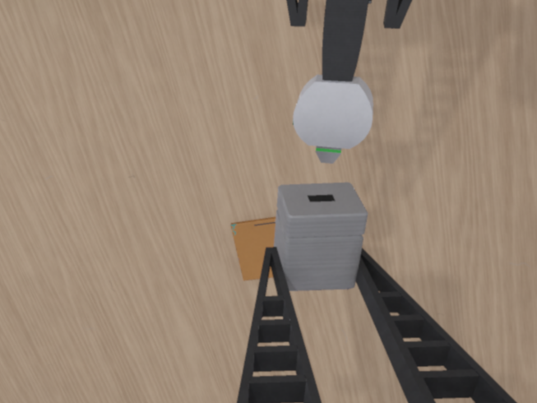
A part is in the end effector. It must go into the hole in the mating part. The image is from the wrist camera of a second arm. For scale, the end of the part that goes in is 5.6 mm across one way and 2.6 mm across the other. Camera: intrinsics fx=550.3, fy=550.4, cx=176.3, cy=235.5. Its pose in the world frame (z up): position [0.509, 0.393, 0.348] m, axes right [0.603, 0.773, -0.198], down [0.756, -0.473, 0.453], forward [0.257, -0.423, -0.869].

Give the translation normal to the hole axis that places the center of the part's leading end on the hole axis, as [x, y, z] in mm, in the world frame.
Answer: [-0.3, -0.1, -1.3]
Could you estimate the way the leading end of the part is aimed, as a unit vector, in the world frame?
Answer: [0.79, -0.60, -0.12]
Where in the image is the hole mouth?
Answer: (321, 198)
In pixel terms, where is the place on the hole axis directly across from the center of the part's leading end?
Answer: (326, 159)
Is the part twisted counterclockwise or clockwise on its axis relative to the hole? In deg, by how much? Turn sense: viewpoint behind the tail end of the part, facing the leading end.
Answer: 17.7° clockwise
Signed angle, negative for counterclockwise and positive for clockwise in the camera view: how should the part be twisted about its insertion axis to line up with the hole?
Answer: -17.7°
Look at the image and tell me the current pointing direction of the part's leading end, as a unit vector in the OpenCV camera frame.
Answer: [0.04, 0.83, 0.56]
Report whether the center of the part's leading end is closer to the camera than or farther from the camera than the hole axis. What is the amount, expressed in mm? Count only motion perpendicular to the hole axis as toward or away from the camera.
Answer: 1.3 mm closer
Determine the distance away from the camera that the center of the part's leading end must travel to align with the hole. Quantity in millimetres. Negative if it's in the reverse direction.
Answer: +1.3
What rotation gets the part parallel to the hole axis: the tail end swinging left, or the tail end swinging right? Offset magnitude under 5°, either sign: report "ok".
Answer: ok
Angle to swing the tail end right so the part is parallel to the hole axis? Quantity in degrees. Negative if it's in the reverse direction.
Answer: 0.0
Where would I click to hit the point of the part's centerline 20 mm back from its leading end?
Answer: (337, 77)
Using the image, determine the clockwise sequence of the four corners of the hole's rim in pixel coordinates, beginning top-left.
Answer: (307, 195), (332, 194), (335, 201), (309, 202)
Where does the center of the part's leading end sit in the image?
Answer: (327, 162)
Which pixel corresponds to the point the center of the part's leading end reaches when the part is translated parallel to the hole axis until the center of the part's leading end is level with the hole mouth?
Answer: (322, 201)
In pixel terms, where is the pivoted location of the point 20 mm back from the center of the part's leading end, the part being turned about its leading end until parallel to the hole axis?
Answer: (337, 77)
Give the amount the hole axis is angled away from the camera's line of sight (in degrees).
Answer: 60.4
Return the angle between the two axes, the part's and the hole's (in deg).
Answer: 0.0
